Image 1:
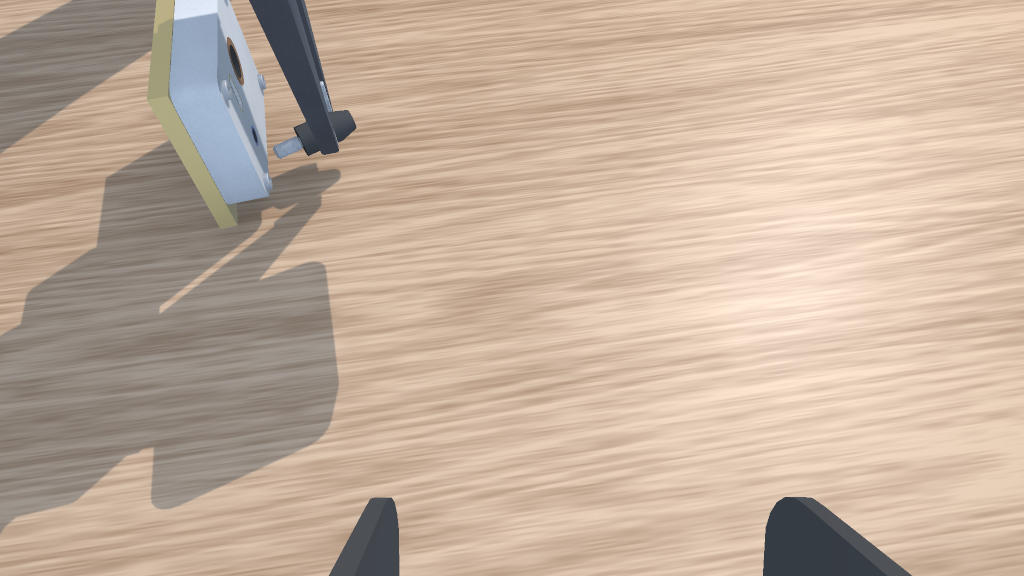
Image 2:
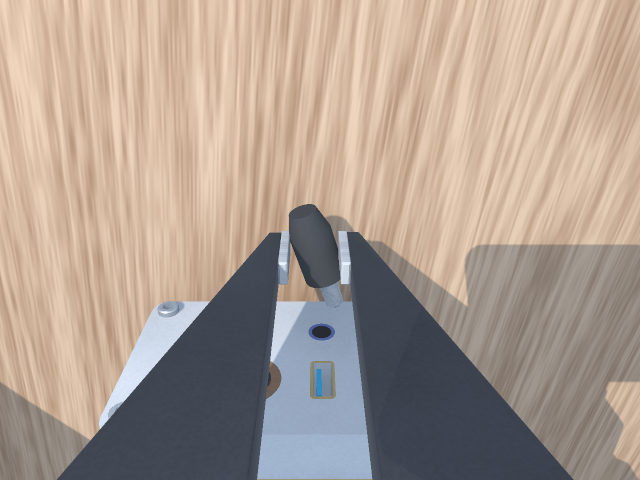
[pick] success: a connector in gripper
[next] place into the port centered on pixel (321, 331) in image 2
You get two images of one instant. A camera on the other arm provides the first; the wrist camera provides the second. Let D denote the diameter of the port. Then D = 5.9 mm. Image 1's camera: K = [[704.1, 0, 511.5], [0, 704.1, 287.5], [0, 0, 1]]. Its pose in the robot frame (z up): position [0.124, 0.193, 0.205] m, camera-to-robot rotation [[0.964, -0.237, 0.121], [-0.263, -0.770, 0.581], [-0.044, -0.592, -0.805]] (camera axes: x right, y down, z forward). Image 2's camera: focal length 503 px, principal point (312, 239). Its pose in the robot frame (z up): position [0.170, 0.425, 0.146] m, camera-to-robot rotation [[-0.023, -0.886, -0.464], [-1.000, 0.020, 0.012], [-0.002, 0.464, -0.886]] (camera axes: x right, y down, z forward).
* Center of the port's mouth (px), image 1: (254, 135)
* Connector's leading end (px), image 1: (275, 153)
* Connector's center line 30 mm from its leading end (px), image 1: (344, 122)
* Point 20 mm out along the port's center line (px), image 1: (306, 125)
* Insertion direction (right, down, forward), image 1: [-0.97, 0.22, -0.11]
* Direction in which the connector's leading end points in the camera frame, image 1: [-0.85, 0.46, -0.24]
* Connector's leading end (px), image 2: (335, 303)
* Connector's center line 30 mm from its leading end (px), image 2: (305, 221)
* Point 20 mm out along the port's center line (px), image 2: (321, 275)
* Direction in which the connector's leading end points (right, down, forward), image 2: [0.29, 0.83, 0.48]
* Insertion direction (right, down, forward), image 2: [0.00, 0.89, 0.46]
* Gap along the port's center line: 0.56 cm
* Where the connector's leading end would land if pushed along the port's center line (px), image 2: (334, 318)
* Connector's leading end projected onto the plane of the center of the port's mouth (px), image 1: (261, 156)
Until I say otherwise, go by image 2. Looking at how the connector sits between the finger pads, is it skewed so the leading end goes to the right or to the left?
Right
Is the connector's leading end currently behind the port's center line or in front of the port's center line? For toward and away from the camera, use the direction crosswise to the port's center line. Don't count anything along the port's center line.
Behind
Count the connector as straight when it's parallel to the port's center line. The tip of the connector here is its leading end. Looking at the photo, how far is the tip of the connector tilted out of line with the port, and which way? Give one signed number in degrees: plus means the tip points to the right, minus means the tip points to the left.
17°
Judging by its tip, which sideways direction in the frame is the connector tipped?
Right
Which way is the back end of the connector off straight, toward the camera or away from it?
Toward the camera, by 3°.
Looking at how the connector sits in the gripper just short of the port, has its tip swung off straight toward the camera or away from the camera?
Its tip has swung 3° away from the camera.
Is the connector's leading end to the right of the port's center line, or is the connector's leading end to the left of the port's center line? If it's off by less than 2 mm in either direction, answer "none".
Right
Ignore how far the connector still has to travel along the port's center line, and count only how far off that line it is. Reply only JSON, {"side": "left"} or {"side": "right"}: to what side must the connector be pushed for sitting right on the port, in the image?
{"side": "left"}
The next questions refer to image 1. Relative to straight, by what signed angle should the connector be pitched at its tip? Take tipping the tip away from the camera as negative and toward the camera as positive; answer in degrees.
-12°
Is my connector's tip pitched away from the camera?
No.
